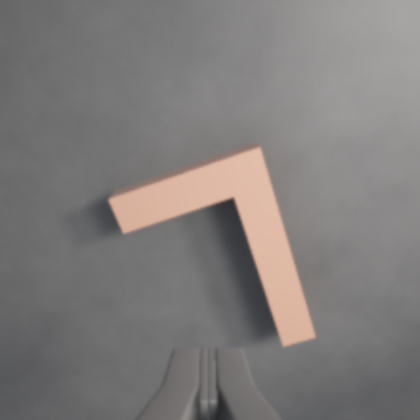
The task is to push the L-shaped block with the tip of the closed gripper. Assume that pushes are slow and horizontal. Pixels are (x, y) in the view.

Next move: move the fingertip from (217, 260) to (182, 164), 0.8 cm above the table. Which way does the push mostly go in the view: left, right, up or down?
up

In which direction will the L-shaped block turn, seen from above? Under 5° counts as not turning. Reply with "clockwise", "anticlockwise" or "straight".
clockwise
